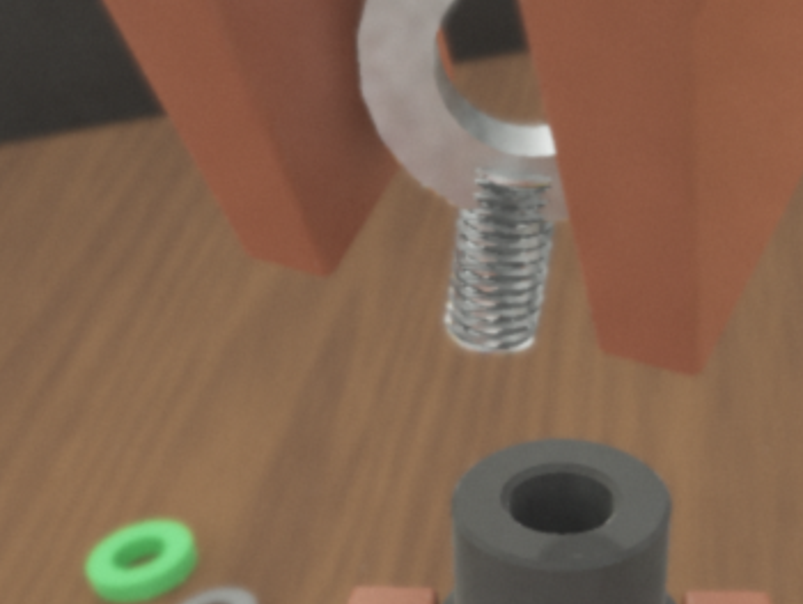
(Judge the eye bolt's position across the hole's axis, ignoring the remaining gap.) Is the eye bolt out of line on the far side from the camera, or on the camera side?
On the far side from the camera, 3.7 mm.
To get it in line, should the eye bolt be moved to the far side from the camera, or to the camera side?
To the camera side, 3.7 mm.
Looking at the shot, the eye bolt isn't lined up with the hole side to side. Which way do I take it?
Right
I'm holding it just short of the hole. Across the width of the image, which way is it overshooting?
To the left.
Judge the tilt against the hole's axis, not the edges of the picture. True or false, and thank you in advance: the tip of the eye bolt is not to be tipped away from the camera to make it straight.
True
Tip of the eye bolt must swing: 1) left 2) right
2
